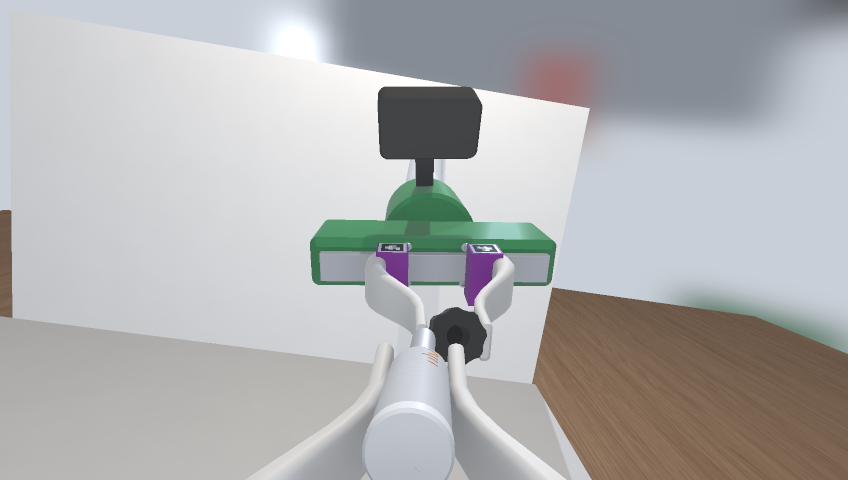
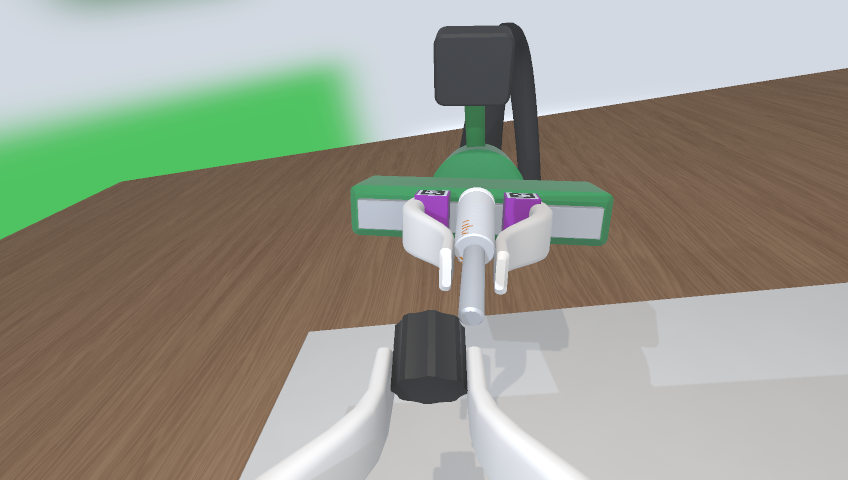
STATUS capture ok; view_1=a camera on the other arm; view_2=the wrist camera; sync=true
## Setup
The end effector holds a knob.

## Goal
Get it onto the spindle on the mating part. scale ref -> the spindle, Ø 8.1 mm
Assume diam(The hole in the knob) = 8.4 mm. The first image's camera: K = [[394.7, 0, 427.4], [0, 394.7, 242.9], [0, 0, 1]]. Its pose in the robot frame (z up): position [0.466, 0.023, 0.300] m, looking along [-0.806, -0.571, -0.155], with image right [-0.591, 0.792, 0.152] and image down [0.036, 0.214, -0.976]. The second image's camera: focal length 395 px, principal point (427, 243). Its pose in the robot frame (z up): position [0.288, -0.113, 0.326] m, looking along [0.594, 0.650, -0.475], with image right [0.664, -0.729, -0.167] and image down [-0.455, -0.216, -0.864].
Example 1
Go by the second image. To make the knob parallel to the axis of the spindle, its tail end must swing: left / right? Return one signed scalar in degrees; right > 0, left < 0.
-6.5
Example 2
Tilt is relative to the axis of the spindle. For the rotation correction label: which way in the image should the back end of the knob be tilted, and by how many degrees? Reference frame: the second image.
Left, 6.5°
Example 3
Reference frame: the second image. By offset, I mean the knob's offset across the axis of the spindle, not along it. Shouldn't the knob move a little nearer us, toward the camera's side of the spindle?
Yes
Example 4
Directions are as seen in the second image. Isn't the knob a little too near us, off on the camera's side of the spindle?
No
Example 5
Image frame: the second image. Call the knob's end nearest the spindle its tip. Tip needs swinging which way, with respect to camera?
Away from the camera.
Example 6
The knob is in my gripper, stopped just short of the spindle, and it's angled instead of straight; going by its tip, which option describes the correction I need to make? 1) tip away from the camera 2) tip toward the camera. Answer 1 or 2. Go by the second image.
1
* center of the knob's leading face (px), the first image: (458, 336)
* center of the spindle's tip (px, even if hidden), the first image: (423, 338)
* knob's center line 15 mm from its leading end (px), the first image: (452, 335)
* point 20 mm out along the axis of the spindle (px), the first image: (425, 324)
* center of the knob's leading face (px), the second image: (429, 327)
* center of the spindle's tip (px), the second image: (471, 318)
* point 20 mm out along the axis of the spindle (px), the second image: (468, 374)
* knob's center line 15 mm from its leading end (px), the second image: (429, 376)
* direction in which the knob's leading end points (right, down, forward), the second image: [0.01, -0.76, 0.64]
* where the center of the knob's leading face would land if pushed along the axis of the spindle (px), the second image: (431, 316)
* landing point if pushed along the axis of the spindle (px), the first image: (458, 339)
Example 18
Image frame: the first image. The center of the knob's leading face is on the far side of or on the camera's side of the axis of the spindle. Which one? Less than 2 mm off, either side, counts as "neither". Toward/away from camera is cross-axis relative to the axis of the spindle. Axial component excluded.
neither
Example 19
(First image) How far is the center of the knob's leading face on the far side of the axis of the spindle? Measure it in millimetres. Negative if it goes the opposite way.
0.6
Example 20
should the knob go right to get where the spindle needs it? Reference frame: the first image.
no
